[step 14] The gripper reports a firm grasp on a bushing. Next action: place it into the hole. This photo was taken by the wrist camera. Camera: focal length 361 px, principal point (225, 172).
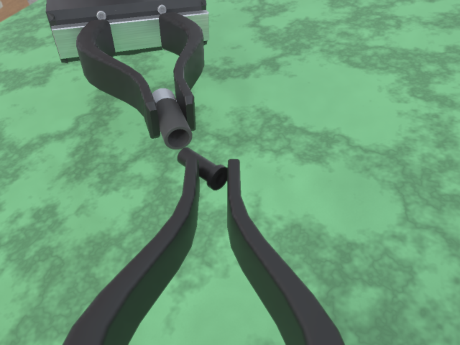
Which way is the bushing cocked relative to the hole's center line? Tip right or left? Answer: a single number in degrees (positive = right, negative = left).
-26
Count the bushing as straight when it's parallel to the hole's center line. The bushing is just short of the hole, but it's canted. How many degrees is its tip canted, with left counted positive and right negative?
+26°
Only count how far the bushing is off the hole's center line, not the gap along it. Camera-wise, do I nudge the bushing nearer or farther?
nearer
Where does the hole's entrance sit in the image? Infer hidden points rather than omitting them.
(178, 138)
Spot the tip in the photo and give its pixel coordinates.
(184, 155)
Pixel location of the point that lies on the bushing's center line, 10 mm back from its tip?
(201, 167)
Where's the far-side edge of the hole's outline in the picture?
(181, 146)
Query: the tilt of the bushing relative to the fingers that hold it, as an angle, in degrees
46
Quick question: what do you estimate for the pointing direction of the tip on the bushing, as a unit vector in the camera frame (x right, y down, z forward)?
[-0.71, -0.44, 0.55]
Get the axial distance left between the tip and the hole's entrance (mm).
8
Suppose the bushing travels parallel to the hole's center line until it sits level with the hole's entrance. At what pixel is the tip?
(179, 144)
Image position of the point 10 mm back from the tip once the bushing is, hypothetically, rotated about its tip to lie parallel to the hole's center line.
(191, 172)
